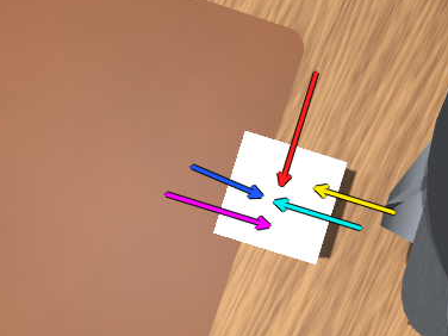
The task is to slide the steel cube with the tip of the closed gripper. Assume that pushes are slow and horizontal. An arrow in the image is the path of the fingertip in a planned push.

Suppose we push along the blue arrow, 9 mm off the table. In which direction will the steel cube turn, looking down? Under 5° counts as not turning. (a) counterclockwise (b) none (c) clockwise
b
